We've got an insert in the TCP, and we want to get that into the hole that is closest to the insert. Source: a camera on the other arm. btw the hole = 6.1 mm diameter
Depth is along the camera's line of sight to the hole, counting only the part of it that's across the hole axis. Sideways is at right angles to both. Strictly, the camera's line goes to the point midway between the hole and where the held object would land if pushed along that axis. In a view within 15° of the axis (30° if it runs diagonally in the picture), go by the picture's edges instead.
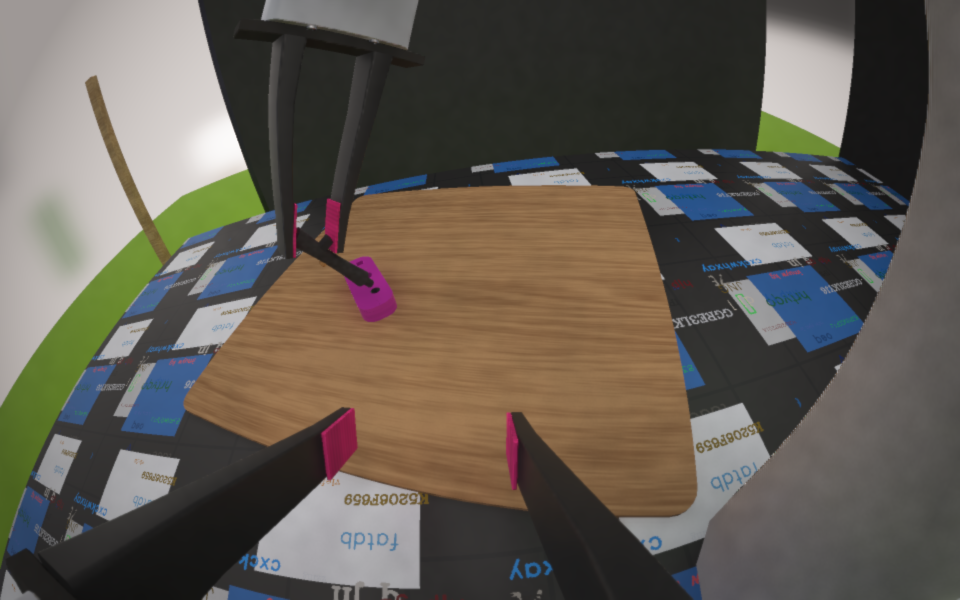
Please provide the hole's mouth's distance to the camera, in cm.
23.4 cm

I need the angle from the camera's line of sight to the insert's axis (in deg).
53 degrees

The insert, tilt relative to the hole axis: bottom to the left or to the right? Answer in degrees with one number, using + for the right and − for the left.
29

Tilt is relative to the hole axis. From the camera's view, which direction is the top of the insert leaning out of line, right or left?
Left

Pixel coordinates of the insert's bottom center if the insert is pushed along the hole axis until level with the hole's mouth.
(374, 291)

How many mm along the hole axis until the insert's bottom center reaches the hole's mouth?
6.3 mm

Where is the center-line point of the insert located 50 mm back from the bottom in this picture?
(309, 245)

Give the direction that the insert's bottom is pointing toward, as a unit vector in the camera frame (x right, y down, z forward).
[0.47, 0.38, 0.79]

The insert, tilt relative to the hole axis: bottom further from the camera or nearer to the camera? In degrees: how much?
Further, 11 degrees

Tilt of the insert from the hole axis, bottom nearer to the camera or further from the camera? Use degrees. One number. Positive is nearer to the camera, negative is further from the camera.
-11

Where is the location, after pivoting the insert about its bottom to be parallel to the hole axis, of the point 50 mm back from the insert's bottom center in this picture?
(344, 212)

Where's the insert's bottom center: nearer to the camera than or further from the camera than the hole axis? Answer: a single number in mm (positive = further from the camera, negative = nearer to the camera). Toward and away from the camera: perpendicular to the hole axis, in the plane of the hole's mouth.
-1.1

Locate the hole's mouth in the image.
(375, 290)
